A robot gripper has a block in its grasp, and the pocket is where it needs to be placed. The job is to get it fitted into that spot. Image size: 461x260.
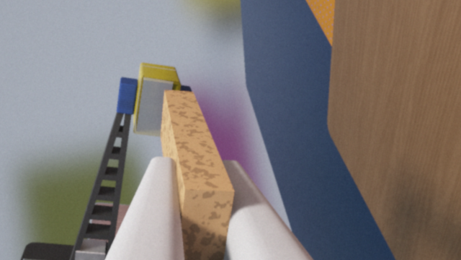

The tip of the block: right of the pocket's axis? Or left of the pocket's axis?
right
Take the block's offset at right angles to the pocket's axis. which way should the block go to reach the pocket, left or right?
left
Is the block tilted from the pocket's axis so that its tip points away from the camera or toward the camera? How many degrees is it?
0°
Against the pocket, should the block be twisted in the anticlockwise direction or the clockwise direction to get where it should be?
clockwise
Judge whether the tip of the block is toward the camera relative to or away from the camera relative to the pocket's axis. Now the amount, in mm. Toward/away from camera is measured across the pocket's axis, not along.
away, 2.0 mm
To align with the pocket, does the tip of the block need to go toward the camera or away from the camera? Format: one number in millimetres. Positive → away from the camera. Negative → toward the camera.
-2.0
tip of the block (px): (176, 114)
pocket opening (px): (156, 108)
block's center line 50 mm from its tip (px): (188, 162)
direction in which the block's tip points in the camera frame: [-0.09, -0.35, 0.93]
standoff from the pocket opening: 7.3 mm
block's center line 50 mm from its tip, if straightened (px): (188, 162)
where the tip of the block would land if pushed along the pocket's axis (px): (175, 109)
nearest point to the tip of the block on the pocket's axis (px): (157, 113)
